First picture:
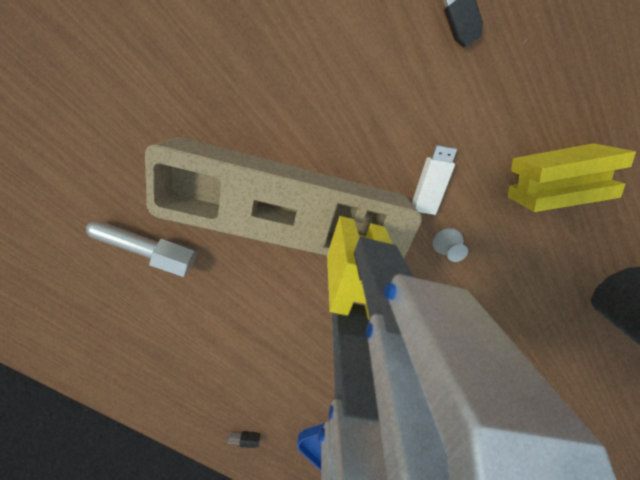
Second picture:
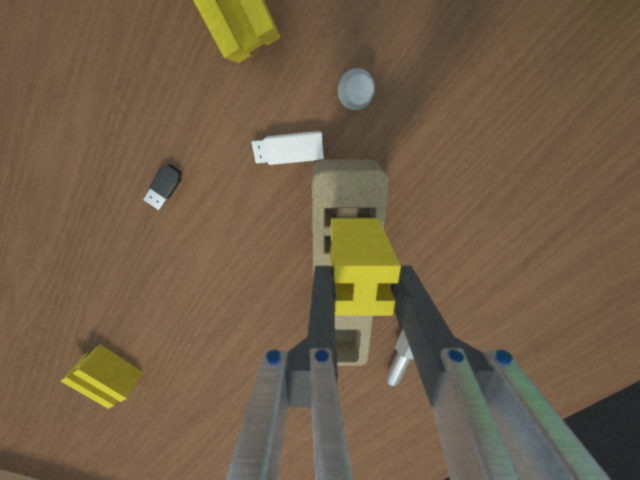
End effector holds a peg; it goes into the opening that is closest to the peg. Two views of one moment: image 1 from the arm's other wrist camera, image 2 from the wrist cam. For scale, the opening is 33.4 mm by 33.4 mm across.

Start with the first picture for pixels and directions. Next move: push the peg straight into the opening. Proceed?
Yes. It's lined up and straight, so guide it straight in.
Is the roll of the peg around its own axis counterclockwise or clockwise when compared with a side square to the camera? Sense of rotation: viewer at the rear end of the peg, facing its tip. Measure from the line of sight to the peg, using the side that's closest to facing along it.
clockwise
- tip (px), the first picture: (355, 241)
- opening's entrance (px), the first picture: (354, 232)
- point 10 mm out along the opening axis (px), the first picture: (356, 239)
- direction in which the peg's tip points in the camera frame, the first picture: [0.00, -0.47, 0.88]
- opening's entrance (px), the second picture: (349, 231)
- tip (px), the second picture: (353, 239)
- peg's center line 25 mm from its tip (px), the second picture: (358, 260)
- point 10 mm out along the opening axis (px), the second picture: (350, 238)
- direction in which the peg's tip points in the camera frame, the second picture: [0.00, -0.47, 0.88]
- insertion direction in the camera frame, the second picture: [0.00, -0.47, 0.88]
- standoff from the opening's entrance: 10.3 mm
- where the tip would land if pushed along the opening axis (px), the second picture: (351, 232)
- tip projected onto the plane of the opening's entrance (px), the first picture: (353, 234)
